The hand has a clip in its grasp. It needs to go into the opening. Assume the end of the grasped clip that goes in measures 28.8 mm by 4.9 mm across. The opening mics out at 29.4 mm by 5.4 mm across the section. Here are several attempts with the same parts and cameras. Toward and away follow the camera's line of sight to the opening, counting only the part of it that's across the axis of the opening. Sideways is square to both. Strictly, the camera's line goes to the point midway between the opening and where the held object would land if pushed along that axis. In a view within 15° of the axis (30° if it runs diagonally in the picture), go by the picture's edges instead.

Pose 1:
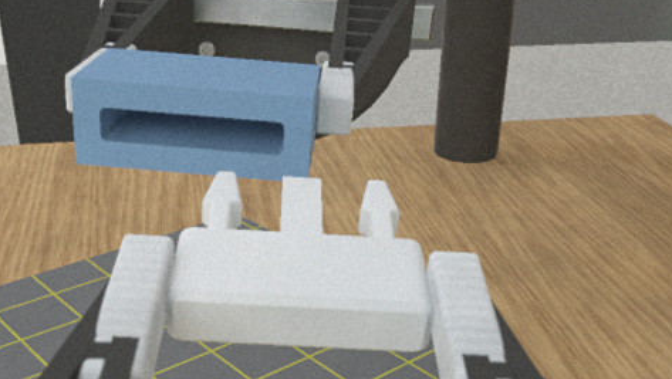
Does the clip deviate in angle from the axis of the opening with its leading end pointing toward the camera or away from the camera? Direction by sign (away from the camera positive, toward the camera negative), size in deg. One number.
-7
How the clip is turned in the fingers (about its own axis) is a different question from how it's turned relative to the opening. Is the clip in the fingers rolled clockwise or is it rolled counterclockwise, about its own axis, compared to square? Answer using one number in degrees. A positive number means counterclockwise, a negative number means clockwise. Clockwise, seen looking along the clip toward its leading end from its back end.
0
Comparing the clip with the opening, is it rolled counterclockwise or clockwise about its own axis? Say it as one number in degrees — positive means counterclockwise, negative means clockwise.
0
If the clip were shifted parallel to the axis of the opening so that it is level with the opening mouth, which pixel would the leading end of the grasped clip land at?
(303, 175)
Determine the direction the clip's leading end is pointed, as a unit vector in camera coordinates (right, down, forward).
[0.00, -0.60, 0.80]
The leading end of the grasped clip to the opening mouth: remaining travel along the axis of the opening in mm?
7.0 mm

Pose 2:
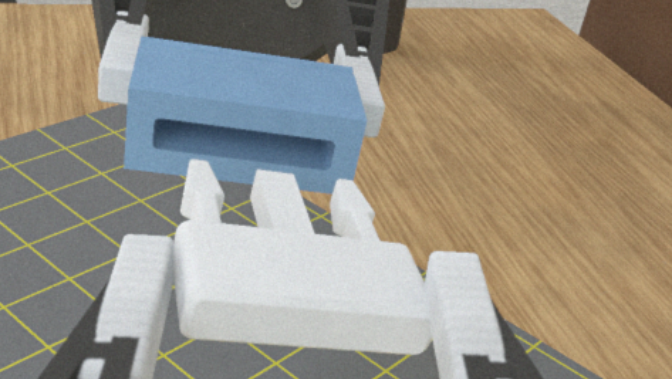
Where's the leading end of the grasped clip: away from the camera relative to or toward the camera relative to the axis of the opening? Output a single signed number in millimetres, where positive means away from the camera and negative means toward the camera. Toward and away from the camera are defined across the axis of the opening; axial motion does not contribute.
1.1
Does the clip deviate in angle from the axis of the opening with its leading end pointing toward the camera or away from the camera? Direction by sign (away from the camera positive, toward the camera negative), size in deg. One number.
-2
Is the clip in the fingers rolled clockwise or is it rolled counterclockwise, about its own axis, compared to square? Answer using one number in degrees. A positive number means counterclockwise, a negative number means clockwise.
-11
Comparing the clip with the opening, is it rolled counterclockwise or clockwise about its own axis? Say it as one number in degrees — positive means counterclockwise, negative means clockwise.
-4
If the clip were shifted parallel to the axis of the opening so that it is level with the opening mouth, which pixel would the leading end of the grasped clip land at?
(269, 150)
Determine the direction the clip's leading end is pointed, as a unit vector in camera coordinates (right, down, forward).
[-0.19, -0.63, 0.76]
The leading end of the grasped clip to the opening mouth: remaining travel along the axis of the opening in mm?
11.3 mm

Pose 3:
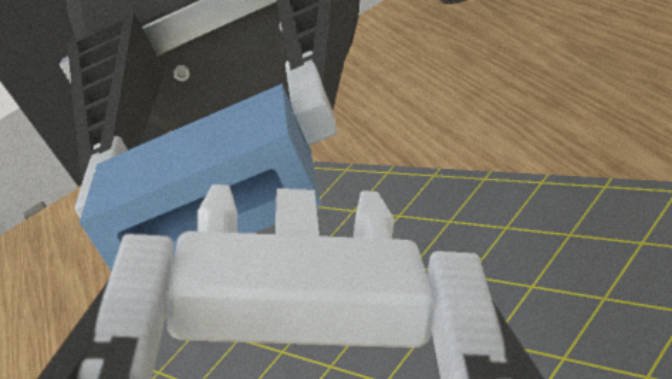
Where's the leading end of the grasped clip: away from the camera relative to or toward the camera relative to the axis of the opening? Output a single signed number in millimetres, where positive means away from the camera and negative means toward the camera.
-6.6
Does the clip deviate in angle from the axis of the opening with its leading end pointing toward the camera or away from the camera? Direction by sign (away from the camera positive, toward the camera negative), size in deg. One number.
3
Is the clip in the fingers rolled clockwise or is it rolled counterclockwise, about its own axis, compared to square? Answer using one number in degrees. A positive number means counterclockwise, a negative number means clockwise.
0
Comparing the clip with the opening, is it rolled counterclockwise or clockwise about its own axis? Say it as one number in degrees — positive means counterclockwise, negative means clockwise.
-26
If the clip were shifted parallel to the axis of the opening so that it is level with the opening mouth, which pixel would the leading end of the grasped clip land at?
(291, 176)
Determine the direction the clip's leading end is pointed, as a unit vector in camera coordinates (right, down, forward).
[-0.03, -0.53, 0.85]
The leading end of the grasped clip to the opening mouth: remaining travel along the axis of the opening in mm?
9.1 mm

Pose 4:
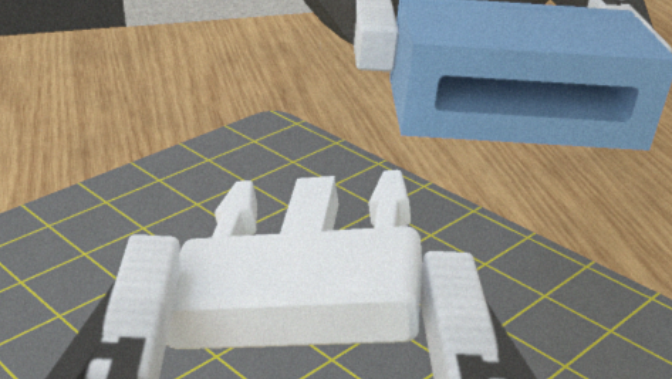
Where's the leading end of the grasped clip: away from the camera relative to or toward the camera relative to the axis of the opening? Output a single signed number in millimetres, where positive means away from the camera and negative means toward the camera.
4.0
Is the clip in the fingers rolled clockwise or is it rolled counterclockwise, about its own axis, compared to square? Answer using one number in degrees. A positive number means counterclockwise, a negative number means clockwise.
12
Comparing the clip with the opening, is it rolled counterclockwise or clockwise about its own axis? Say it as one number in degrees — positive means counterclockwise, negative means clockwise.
12
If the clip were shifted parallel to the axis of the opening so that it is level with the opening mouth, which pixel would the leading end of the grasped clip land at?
(318, 184)
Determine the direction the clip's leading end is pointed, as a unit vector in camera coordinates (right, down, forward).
[0.14, -0.60, 0.79]
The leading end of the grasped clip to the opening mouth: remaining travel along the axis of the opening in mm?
1.9 mm
